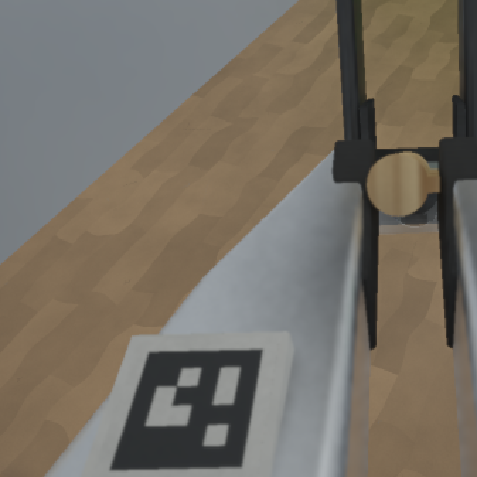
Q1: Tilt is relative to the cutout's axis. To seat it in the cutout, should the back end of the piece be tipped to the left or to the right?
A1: right

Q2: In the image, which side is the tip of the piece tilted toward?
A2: Right

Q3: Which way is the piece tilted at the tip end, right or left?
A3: Right

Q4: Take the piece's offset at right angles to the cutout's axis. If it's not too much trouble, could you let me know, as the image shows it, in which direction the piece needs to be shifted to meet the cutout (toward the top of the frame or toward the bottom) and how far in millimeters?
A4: Toward the bottom of the frame, 8 mm

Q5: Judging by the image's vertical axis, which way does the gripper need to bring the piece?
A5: Down

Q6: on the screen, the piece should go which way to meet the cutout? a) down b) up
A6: a

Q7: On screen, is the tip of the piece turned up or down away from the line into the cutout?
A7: down

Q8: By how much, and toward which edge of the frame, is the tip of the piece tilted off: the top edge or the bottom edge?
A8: 9.5° toward the bottom edge

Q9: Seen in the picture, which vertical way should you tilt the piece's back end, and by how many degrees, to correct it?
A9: Down, 9.5°

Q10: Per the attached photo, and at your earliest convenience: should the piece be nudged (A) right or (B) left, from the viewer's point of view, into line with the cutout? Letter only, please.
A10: A

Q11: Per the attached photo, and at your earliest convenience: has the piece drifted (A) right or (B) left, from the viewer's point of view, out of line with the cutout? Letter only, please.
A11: B
